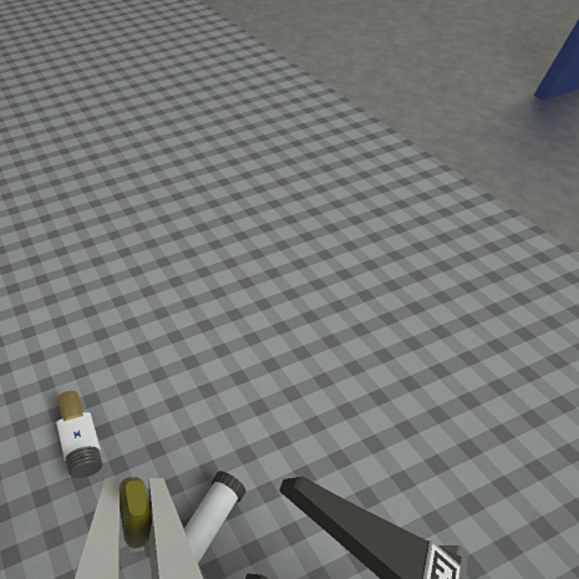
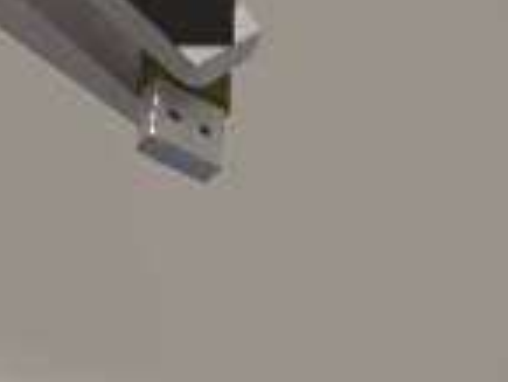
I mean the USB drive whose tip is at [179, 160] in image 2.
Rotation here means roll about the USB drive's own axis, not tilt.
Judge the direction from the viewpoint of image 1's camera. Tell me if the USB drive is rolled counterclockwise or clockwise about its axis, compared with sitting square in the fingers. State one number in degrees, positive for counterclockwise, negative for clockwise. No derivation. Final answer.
9.2
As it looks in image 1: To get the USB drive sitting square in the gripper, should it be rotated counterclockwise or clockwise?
clockwise
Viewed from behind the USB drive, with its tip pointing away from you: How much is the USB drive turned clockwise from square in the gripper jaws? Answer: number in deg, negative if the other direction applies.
-9.2
